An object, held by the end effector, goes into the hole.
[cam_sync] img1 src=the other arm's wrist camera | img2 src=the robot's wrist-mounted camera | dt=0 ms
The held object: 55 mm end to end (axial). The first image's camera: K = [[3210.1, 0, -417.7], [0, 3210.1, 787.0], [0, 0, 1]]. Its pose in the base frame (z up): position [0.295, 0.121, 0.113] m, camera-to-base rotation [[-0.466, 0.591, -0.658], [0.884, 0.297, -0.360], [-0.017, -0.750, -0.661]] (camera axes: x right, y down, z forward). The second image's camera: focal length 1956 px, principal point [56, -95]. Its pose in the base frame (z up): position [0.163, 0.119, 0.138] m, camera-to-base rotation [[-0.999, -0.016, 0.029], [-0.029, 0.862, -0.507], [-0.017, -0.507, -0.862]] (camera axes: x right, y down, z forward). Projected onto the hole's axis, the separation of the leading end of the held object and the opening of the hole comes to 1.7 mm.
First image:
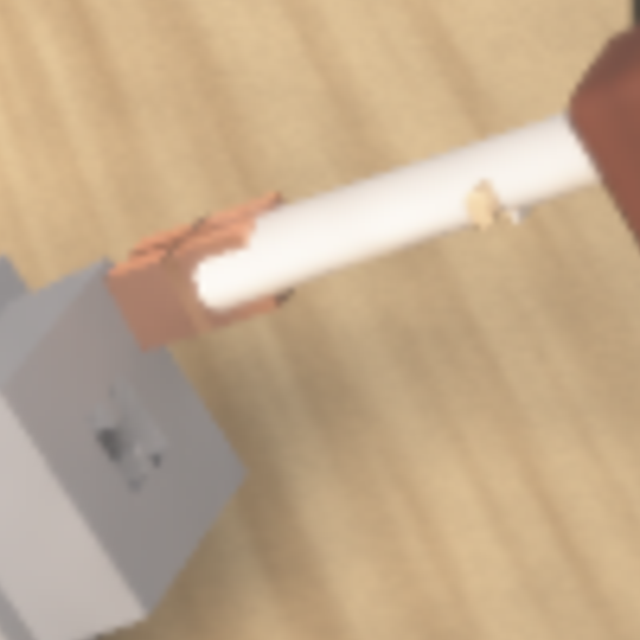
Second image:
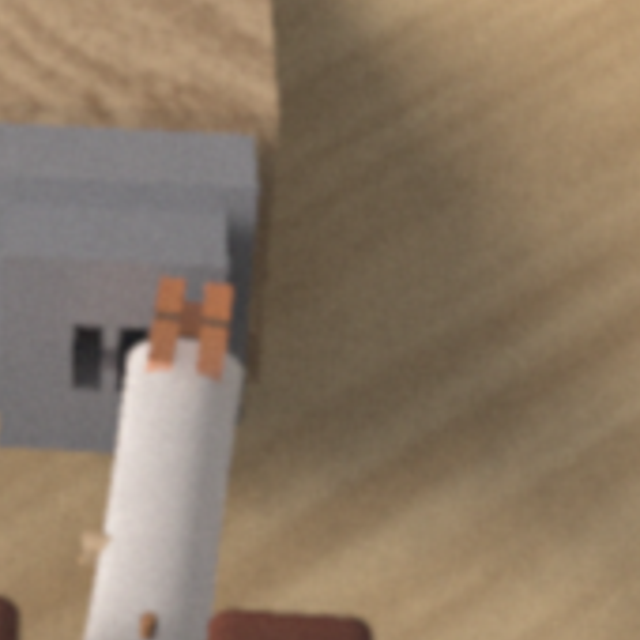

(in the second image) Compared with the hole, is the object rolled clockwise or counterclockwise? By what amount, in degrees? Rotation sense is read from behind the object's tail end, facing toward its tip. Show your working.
Across its tip, its midline runs from [157, 304] to [229, 314]
Matched to the hole, that would run from [157, 306] to [229, 313]
So it's rolled about 2° clockwise
Answer: Clockwise, 2°

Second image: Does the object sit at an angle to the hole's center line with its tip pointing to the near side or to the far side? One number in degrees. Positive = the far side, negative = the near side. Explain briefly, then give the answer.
Tip at [193, 309]
20 mm back along its center line: [162, 530]
If it were straight, that would be at [196, 515]
The difference has a component of 17.7 px to the far side
At about 16.19 px/mm, that's 17.7 / 16.19 = 1.1 mm
Its tail end leans asin(1.1 / 20) = 3° that way, so its tip points to the near side
Answer: -3

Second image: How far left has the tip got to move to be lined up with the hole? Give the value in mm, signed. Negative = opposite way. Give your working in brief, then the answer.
Tip at [193, 309], hole at [109, 359]
Gap along the axis ≈ 1.7 mm
Pushed straight in, it lands at [193, 294]
Its miss has a component of 82.2 px right
Scale that way ≈ 16.05 px/mm
Offset = 82.2 / 16.05 = 5.1 mm
Answer: +5.1

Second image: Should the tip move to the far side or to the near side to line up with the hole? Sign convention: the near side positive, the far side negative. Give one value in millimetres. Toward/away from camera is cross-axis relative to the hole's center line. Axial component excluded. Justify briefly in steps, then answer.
The second image: tip at [193, 309], hole at [109, 359]
The first image: tip at [141, 295], hole at [128, 433]
Let g be the gap along the axis, d the offset away from the second image's camera, and s the offset to the right in the second image
s ≈ 5.1 mm
In the second image it looks -3.3 mm out along the axis: 0.54 g + 0.84 d - 0.03 s = -3.3
In the first image it looks 3.2 mm out along the axis: 0.82 g + 0.2 d + 0.53 s = 3.2
Solving: g = 1.8 mm, d = -4.9 mm
Answer: -4.9

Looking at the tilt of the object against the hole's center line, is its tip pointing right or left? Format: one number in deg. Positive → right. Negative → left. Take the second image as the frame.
+5

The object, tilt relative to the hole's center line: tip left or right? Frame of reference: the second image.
Right
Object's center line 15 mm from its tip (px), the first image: [384, 214]
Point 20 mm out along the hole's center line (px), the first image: [461, 297]
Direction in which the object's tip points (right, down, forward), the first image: [-0.64, 0.14, 0.75]
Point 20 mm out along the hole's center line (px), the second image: [97, 567]
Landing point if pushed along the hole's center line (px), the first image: [115, 307]

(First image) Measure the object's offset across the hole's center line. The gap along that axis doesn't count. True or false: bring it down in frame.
True

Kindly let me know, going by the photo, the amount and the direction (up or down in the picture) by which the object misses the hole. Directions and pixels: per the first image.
Up, 6.2 mm

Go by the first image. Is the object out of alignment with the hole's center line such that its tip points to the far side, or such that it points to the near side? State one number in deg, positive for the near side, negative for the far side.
-4

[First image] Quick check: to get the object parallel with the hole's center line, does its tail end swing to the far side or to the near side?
Far side
